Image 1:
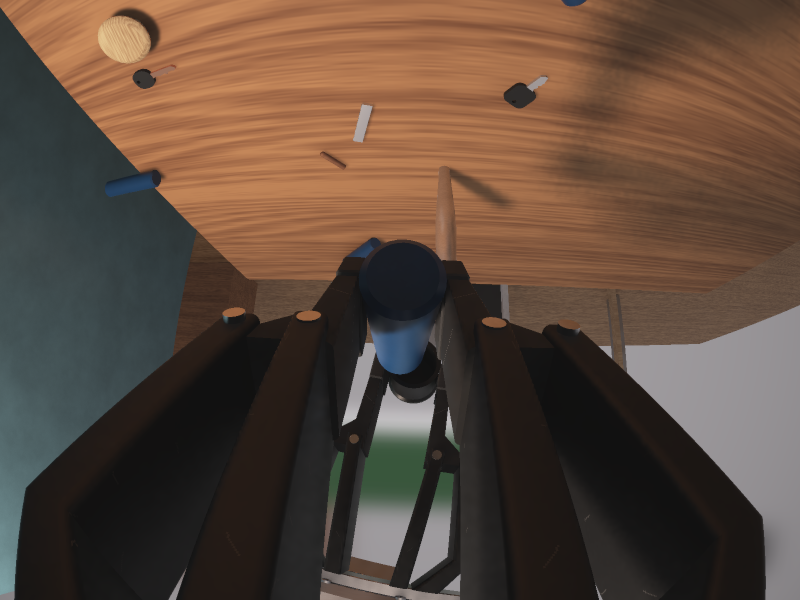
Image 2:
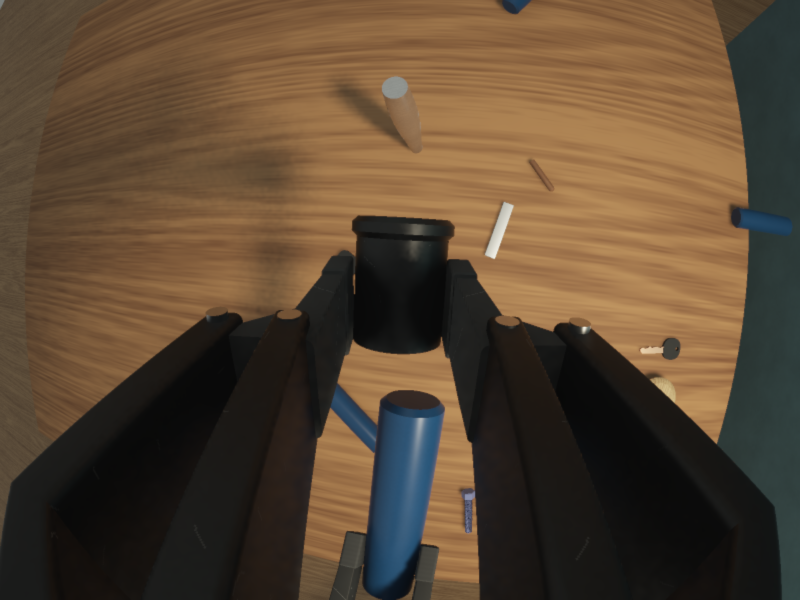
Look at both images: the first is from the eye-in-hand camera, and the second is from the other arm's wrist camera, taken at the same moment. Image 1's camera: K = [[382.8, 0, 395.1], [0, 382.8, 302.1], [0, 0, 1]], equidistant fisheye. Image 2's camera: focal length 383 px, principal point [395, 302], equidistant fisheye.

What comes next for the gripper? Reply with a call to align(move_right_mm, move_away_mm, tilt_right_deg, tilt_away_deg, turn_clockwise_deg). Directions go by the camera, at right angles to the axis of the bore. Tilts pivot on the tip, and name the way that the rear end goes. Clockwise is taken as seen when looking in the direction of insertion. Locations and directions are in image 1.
align(6.8, 0.6, -2, 6, 0)

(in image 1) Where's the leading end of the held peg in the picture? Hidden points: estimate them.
[400, 352]

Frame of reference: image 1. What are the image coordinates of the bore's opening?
[414, 362]

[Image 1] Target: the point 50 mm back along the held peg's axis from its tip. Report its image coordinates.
[401, 322]

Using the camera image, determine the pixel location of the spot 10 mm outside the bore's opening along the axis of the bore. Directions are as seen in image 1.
[414, 356]

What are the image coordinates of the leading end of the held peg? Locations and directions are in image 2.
[413, 399]

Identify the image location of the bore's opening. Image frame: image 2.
[396, 339]

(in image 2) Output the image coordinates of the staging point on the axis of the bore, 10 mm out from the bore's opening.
[395, 368]

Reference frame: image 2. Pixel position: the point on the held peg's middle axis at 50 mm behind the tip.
[397, 516]

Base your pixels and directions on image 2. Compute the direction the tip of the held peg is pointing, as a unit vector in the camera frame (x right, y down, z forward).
[0.11, -0.99, -0.12]

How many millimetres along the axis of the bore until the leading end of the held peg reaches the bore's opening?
20.0 mm

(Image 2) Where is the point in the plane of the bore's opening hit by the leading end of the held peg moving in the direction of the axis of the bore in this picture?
[417, 342]

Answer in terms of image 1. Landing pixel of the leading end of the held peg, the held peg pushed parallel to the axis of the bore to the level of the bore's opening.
[401, 363]

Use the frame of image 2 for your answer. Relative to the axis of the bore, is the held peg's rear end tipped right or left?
Left
